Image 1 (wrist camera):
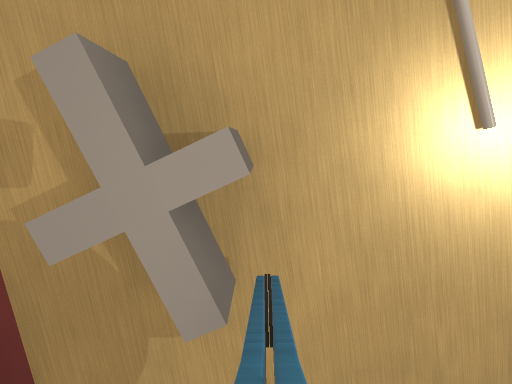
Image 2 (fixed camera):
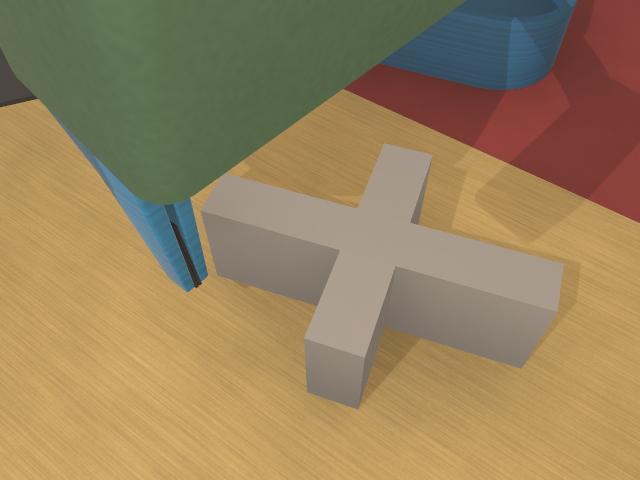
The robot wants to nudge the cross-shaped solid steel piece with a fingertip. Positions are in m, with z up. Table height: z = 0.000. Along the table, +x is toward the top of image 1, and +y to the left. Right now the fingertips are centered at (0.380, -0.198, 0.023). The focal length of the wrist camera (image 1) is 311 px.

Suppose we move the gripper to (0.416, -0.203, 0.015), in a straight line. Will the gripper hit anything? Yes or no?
No

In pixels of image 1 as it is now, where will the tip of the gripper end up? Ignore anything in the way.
(281, 180)

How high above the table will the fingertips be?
0.015 m

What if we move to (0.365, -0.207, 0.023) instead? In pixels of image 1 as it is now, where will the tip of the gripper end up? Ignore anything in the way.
(293, 324)
